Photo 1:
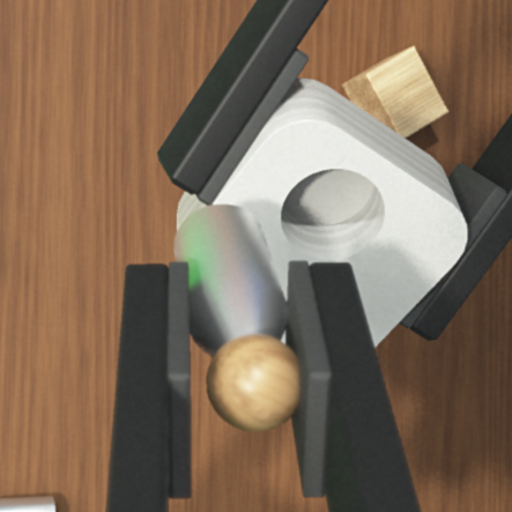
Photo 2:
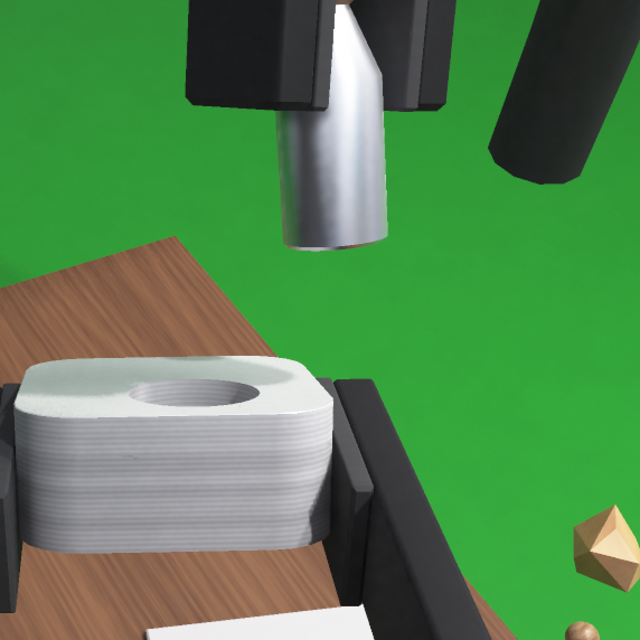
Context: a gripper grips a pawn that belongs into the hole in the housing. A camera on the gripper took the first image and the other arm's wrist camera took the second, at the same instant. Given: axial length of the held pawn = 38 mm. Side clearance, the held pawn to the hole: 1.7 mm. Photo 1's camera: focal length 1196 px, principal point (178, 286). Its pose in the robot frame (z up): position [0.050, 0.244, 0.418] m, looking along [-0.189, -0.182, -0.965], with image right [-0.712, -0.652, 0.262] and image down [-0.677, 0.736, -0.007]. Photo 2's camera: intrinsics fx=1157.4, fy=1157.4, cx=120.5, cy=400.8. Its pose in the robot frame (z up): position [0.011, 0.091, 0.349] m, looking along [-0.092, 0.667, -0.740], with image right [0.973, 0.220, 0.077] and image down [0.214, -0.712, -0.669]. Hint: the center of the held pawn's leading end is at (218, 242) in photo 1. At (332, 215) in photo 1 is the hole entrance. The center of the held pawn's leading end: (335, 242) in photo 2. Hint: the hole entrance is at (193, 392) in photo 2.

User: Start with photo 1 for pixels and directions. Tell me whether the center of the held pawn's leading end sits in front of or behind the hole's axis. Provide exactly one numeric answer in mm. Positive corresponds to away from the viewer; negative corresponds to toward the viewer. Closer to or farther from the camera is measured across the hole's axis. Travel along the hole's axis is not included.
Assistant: -8.3
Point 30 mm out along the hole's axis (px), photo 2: (192, 138)
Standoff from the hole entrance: 17.2 mm
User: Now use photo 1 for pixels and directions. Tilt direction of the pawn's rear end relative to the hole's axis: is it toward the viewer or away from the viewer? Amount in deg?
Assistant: 1° away
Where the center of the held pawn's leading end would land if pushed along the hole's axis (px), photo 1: (215, 184)
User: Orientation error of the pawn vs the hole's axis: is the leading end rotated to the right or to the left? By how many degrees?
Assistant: 6° left
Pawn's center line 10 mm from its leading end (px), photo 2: (331, 160)
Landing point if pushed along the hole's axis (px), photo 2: (331, 379)
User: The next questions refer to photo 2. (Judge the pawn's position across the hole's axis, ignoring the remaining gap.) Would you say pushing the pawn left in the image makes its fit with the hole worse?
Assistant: No
